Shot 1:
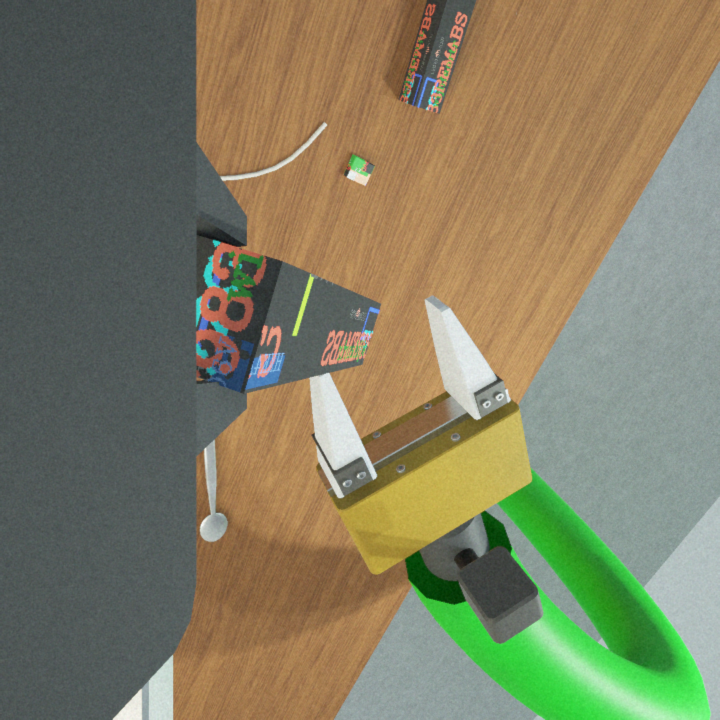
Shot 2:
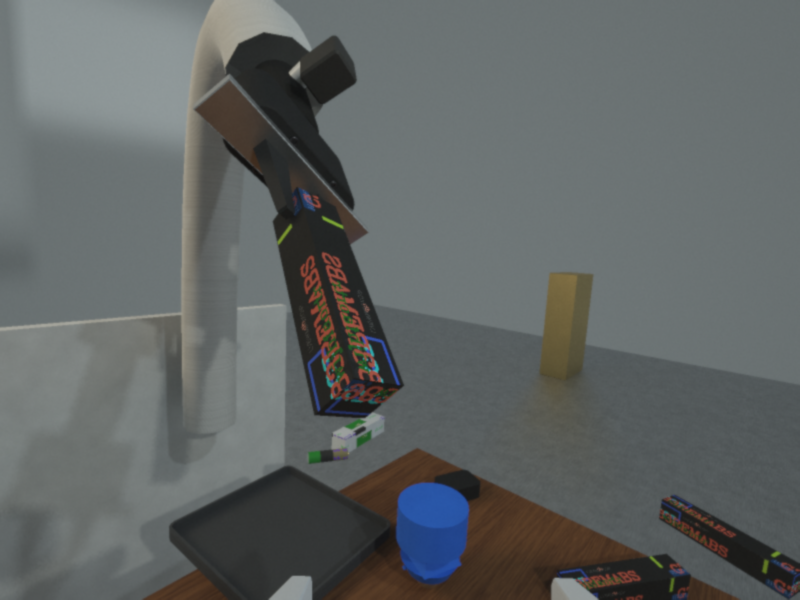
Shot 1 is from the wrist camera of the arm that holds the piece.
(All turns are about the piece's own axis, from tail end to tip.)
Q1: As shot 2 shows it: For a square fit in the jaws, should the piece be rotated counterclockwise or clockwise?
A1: clockwise
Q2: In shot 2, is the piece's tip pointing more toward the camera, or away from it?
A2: toward
